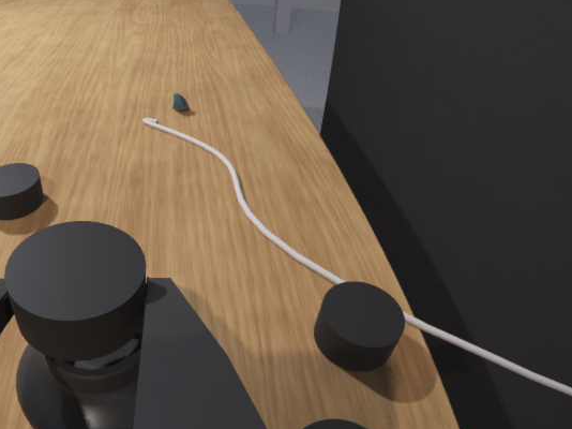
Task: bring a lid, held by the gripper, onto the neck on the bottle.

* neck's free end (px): (94, 332)
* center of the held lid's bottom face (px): (80, 307)
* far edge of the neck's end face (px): (87, 295)
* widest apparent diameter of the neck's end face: 105 px
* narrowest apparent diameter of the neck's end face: 81 px
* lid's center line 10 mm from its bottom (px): (77, 286)
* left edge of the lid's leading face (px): (16, 317)
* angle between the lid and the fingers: 65°
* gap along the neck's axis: 11.7 mm
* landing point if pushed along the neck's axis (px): (85, 331)

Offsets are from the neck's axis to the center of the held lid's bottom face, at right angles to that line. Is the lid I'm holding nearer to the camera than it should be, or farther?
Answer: It's farther than it should be.

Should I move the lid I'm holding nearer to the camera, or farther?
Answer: I should move it nearer.

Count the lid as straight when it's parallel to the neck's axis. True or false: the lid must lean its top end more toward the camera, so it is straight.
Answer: False

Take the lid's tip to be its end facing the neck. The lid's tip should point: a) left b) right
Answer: b

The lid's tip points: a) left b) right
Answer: a
